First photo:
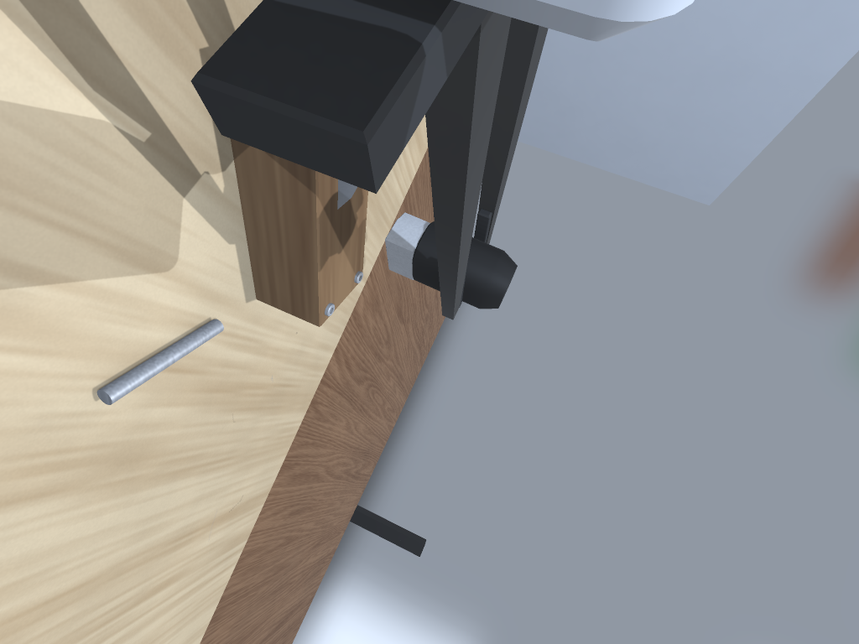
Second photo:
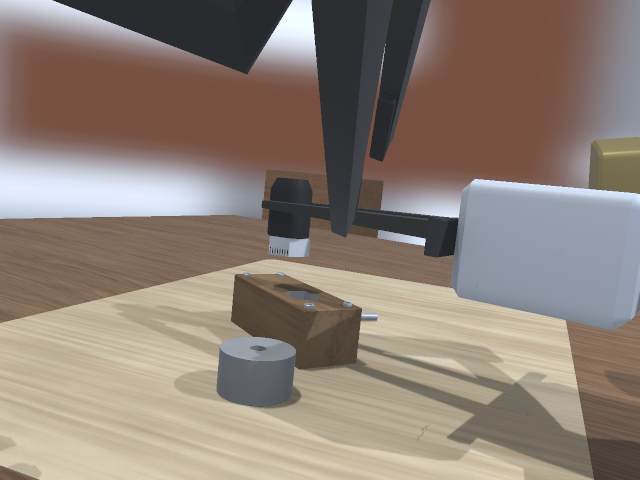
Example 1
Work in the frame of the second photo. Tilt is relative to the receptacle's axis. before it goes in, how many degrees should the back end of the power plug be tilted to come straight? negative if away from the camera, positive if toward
+2°

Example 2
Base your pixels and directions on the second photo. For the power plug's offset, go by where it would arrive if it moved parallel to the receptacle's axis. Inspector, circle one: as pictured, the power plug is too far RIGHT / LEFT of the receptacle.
Left

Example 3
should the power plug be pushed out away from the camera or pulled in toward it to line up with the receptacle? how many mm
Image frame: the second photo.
pulled in toward the camera, 17 mm

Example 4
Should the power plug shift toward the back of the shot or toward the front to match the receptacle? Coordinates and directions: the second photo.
Toward the front
